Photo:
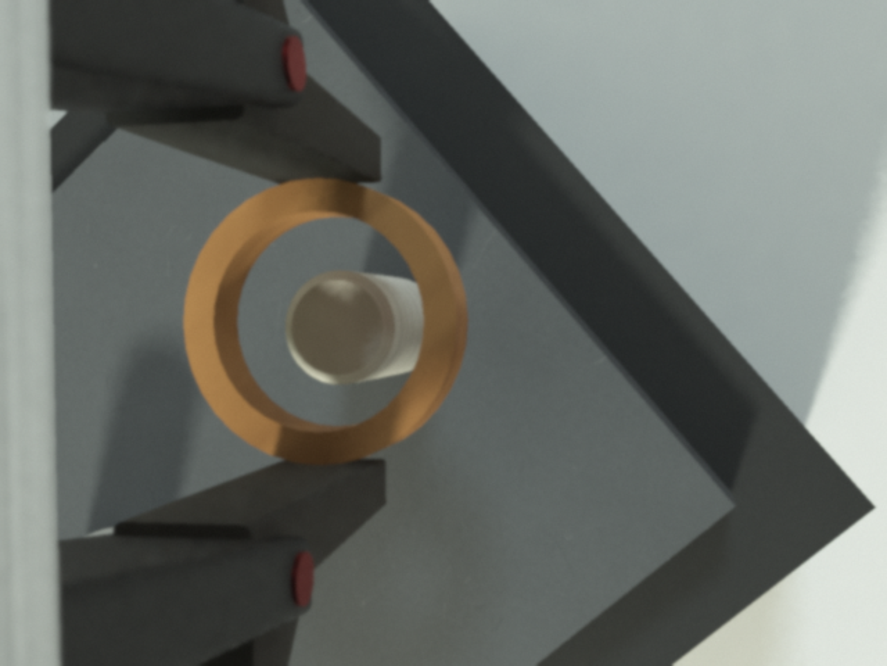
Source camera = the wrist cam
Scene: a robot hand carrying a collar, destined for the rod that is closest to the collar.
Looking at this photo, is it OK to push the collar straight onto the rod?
Yes. It's lined up and straight, so slide it straight on.
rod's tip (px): (336, 327)
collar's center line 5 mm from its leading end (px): (322, 321)
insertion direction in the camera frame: [0.21, -0.01, 0.98]
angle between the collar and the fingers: 0 degrees
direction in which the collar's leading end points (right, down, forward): [0.21, -0.01, 0.98]
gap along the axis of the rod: 0.7 cm
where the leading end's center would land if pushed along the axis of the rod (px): (352, 321)
